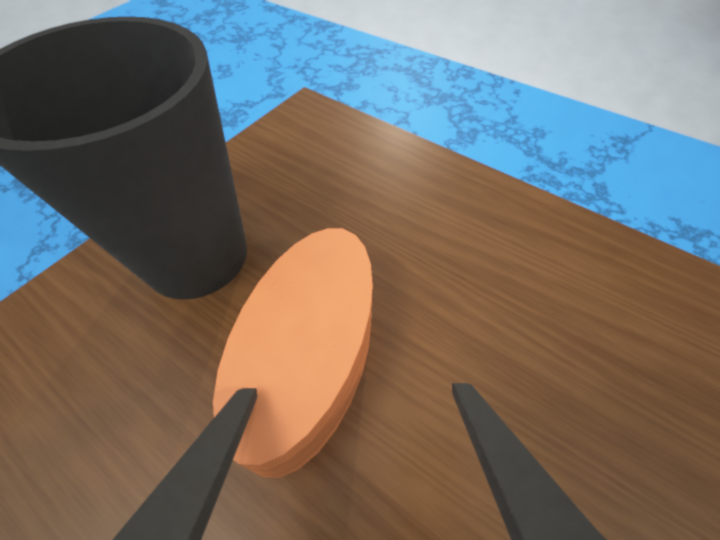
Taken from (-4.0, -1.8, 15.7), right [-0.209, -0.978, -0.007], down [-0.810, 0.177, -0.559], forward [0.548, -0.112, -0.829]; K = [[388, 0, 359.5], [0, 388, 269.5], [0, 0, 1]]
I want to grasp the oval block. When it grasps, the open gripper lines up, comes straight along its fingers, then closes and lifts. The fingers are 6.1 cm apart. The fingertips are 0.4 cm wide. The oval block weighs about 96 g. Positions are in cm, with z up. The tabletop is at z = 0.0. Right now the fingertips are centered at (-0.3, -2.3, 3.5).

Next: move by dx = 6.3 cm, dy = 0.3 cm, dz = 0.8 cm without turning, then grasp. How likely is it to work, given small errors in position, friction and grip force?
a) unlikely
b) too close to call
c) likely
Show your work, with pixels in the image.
Open fingertips: (234, 225) and (393, 221)
Their height above the table: 4.3 cm
Way in: clear.
Between the pads: nothing. They close 1.2 cm to the side of it.
Answer: a

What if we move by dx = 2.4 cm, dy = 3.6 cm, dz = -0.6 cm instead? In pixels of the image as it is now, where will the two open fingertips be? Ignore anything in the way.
(154, 351) and (328, 347)

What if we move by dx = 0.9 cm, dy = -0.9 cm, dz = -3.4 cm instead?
(297, 391) and (449, 387)

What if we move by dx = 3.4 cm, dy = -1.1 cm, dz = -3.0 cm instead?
(293, 329) and (436, 326)

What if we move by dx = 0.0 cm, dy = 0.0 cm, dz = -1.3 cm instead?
(265, 403) and (444, 399)

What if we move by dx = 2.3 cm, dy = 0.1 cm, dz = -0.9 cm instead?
(256, 337) and (423, 333)
